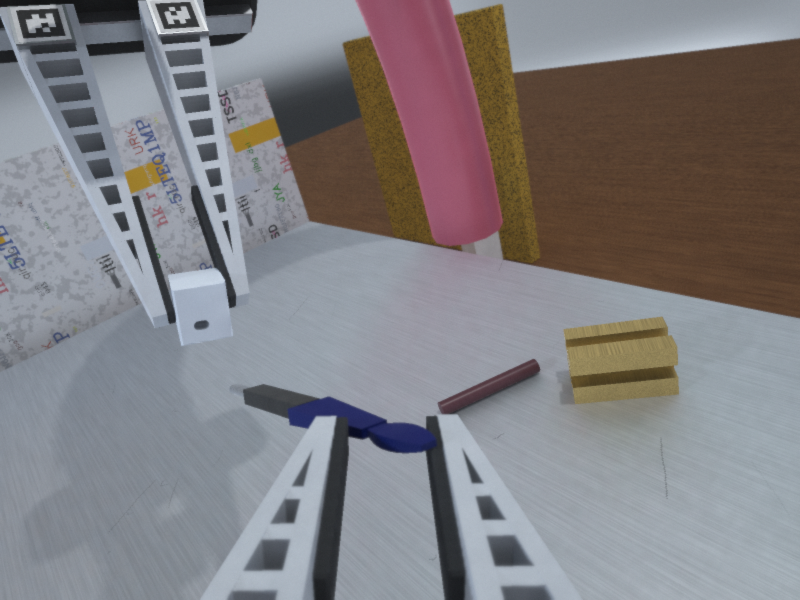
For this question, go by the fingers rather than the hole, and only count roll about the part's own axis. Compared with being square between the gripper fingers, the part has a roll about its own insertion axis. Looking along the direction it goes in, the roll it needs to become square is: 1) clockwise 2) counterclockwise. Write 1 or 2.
1
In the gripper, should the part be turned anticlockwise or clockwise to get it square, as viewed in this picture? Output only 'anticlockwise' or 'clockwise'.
clockwise
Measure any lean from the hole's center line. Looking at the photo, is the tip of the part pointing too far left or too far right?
It's pointing too far left.
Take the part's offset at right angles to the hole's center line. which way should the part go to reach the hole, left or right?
left
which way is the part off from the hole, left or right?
right
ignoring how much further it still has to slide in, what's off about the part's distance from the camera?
it's too far
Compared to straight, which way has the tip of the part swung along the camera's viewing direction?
Away from the camera
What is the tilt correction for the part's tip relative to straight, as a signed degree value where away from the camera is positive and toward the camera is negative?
-10°
